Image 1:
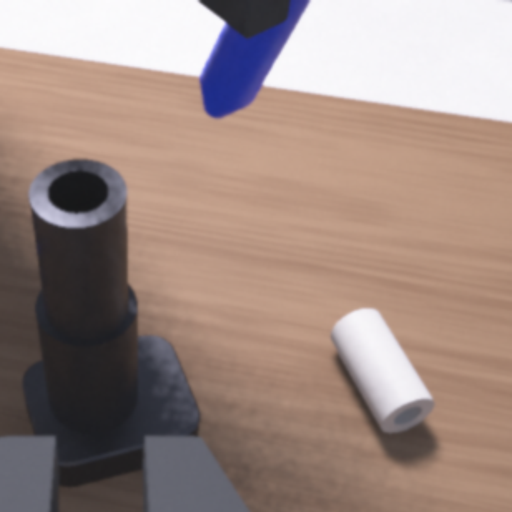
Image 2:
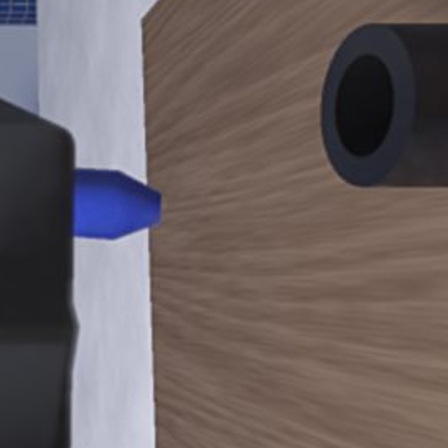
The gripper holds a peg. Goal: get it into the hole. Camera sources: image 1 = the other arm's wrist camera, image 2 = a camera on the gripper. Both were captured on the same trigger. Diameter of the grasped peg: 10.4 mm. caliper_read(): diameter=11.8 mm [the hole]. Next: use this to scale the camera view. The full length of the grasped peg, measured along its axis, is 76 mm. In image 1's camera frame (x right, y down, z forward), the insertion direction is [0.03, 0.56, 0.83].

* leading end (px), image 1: (215, 108)
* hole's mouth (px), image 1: (78, 191)
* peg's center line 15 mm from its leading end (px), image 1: (247, 47)
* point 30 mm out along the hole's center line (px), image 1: (67, 53)
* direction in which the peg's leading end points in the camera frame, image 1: [-0.25, 0.38, 0.89]
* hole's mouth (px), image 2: (362, 106)
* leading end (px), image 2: (160, 208)
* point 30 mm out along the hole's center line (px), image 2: (101, 105)
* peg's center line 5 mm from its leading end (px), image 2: (124, 205)
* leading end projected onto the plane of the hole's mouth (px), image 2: (273, 208)
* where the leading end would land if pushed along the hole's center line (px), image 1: (209, 178)

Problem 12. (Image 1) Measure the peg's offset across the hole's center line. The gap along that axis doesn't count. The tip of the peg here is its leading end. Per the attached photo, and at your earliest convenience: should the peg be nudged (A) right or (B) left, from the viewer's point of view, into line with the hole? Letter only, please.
B

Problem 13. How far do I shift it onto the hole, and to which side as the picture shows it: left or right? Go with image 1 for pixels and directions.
25.0 mm to the left

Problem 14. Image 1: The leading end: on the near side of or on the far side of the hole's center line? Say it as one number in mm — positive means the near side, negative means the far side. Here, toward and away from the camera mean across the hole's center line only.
-3.6

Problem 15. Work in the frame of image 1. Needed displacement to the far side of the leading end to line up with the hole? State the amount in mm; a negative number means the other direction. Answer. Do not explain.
-3.6

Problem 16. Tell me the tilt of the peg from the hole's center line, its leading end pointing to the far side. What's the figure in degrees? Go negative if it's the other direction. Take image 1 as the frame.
11
